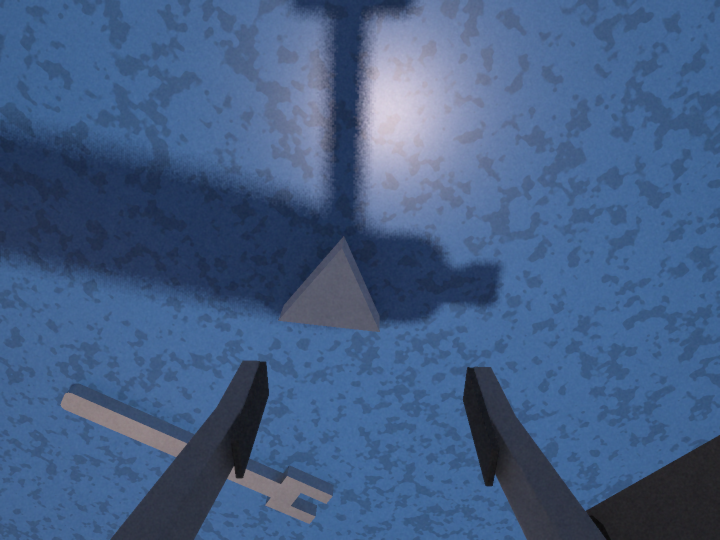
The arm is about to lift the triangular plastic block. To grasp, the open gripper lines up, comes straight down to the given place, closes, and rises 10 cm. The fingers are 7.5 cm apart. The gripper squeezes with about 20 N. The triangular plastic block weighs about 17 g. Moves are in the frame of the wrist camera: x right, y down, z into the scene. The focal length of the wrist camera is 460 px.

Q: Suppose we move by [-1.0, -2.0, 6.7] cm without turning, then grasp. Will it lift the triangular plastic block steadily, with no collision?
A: Yes.

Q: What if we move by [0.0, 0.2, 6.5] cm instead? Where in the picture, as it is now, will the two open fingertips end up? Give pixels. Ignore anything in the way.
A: [292, 352] and [436, 356]

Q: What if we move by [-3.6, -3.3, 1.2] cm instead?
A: [186, 289] and [369, 294]

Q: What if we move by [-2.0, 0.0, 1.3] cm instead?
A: [225, 370] and [408, 375]

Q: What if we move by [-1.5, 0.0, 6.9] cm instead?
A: [266, 347] and [406, 351]

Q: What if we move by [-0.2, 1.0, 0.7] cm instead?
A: [265, 398] and [454, 403]

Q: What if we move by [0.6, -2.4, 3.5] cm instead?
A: [295, 308] and [459, 312]

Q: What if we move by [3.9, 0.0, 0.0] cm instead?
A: [370, 377] and [568, 383]
